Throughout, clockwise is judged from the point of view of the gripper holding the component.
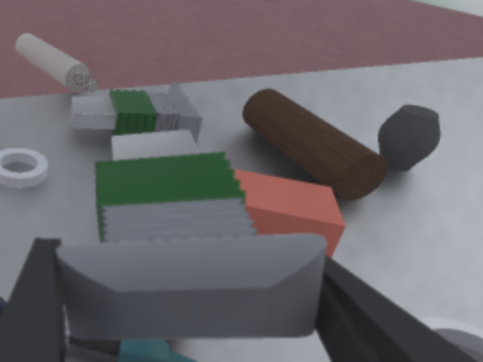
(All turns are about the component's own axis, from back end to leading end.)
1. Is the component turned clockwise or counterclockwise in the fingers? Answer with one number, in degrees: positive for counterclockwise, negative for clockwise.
11
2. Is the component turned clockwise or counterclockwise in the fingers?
Counterclockwise
